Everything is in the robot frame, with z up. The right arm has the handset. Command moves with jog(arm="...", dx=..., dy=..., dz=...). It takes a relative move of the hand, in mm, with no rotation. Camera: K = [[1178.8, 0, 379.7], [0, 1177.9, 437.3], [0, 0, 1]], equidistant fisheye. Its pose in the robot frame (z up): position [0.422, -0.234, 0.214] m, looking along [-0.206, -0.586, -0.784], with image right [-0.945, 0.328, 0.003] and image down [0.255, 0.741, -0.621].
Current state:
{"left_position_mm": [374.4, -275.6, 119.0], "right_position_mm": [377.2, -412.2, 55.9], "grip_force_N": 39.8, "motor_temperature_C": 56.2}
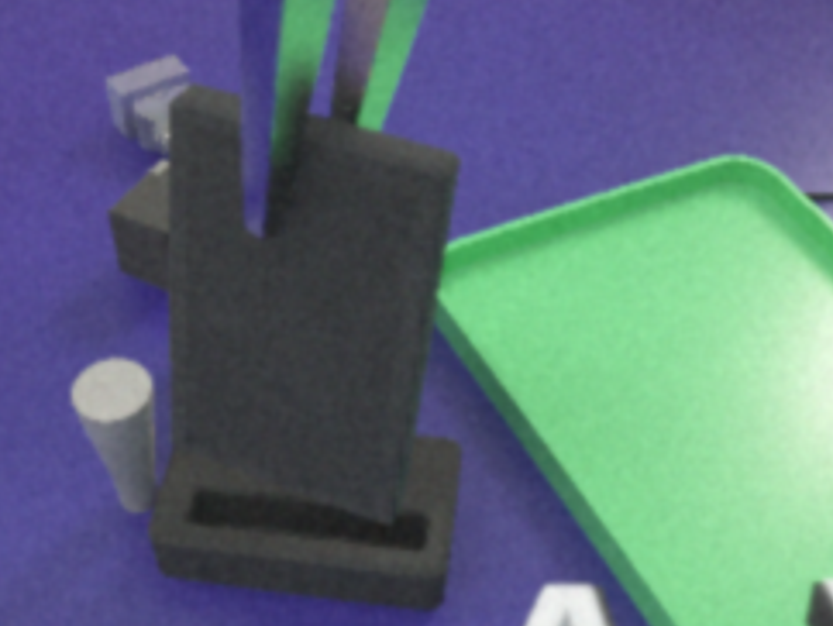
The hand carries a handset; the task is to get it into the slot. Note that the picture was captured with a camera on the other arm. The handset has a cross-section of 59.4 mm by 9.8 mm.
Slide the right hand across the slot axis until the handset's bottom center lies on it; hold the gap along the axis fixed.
jog(arm="right", dx=-3.2, dy=6.0, dz=0.0)
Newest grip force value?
39.8 N
